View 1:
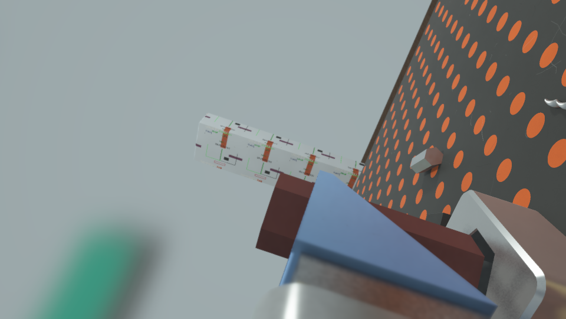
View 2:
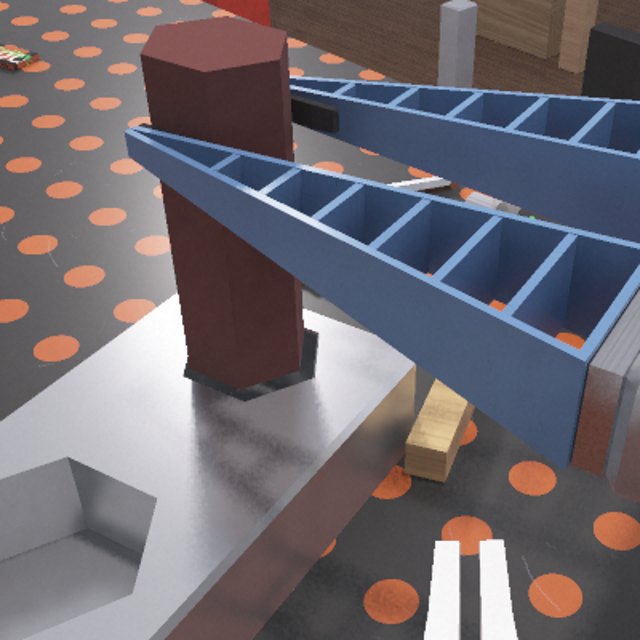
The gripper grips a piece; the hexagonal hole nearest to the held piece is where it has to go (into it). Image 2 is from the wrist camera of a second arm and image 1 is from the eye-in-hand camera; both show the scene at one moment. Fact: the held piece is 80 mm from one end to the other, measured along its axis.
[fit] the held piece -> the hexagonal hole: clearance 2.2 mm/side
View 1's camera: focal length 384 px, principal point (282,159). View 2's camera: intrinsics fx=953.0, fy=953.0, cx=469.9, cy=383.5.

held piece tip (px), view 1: (461,274)
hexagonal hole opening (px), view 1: (465,275)
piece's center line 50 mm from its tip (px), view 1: (340,233)
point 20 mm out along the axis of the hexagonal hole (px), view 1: (416,258)
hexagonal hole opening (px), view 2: (253,353)
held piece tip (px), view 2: (248,350)
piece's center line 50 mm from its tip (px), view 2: (230,175)
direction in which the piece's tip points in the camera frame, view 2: [-0.06, 0.77, 0.64]
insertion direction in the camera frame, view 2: [-0.06, 0.77, 0.64]
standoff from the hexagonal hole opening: 1.3 mm
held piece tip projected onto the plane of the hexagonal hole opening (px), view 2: (249,354)
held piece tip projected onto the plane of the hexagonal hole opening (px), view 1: (464,275)
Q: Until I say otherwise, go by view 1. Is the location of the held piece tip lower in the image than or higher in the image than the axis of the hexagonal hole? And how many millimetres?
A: lower, 0.2 mm
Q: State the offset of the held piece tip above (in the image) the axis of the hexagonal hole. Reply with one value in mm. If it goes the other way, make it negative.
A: -0.2
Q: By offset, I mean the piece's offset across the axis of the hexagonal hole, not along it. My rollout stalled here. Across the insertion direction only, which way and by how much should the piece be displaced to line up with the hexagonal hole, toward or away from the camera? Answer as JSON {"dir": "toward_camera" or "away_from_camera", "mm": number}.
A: {"dir": "toward_camera", "mm": 1.1}
